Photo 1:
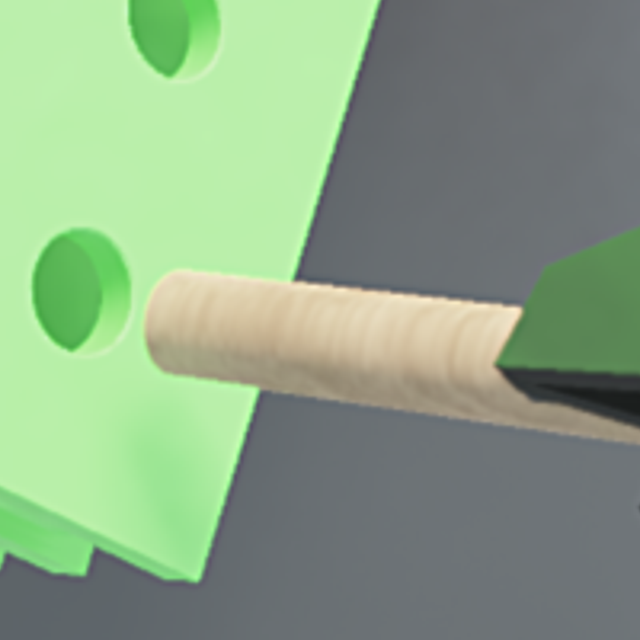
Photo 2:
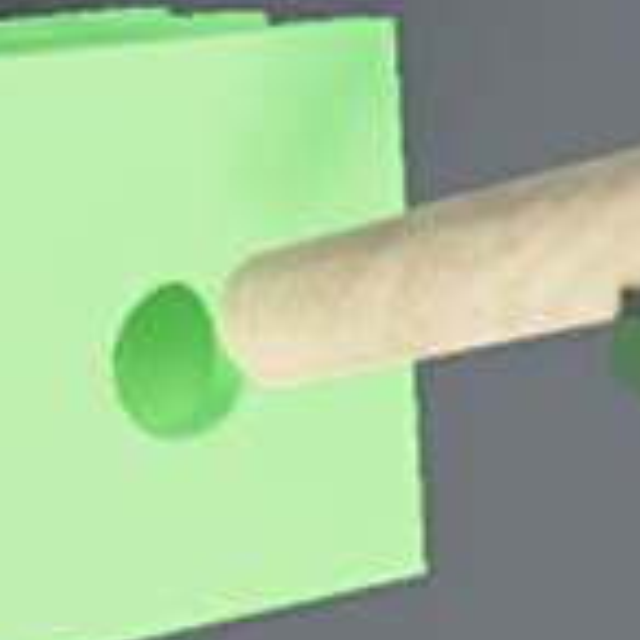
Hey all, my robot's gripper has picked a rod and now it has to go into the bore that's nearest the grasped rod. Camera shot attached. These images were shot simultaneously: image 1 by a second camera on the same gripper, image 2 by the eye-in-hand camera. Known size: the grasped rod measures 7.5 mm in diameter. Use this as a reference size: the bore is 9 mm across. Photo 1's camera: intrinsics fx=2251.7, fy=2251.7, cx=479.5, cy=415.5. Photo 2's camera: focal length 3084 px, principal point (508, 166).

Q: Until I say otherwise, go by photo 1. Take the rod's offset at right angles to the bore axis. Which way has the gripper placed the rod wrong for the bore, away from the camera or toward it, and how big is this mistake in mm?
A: Away from the camera, 2.0 mm.
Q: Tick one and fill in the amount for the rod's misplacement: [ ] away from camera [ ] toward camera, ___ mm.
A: Away from camera, 2.0 mm
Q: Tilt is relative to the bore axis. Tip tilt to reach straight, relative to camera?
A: 10° away from the camera.
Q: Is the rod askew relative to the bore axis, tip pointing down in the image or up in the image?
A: Up
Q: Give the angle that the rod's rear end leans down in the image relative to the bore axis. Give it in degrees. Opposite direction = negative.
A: +9
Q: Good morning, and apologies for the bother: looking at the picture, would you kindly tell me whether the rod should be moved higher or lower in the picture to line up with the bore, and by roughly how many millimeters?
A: Higher, by 2.7 mm
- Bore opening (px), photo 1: (84, 292)
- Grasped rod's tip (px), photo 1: (177, 323)
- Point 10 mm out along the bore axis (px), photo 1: (174, 284)
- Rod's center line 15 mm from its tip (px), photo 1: (352, 346)
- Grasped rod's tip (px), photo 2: (276, 316)
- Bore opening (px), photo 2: (184, 359)
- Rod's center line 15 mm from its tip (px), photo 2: (442, 277)
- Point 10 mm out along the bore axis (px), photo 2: (281, 380)
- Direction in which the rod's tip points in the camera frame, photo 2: [-0.62, 0.17, 0.77]
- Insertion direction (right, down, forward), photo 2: [-0.60, -0.06, 0.79]
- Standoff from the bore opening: 7.7 mm
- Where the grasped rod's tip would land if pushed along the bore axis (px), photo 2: (202, 302)
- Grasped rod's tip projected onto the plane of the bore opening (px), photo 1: (109, 327)
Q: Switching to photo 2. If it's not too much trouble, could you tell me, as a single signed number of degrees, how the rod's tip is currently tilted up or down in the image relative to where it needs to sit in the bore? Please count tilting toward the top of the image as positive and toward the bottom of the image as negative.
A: -13°
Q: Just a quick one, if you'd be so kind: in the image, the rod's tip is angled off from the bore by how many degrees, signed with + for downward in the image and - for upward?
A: +13°
